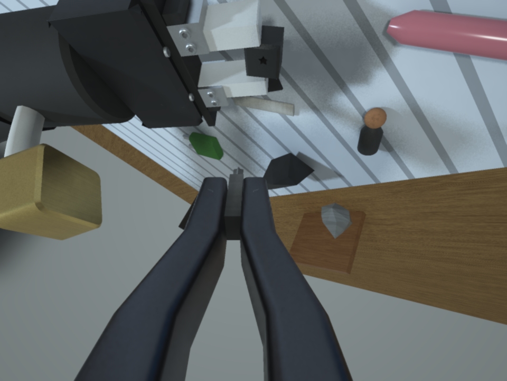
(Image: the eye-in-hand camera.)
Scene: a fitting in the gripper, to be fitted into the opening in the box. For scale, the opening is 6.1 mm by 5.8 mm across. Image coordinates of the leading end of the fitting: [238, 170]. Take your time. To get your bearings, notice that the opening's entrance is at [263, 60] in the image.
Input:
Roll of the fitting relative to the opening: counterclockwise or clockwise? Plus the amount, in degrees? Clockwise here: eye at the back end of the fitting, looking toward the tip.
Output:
Can't tell exactly from this view: probably between 12° clockwise and 21° counterclockwise. A closer look or another angle would help.

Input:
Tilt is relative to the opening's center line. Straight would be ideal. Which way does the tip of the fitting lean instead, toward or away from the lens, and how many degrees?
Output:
Away from the lens, 32°

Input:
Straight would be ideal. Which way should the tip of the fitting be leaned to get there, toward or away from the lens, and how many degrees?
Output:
Toward the lens, 32°

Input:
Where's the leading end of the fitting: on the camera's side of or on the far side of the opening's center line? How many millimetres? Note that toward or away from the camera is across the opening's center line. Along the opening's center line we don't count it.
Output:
5.0 mm to the far side

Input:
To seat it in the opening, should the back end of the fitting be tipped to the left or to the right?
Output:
left

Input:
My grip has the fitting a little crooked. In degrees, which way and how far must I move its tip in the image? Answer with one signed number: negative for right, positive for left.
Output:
-5°

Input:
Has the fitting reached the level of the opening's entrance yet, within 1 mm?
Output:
No

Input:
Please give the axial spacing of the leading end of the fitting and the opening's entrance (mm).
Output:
67.7

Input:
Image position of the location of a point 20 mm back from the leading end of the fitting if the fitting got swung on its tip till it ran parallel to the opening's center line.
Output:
[229, 209]

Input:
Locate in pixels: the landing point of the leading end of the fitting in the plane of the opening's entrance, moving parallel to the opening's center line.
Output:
[262, 68]
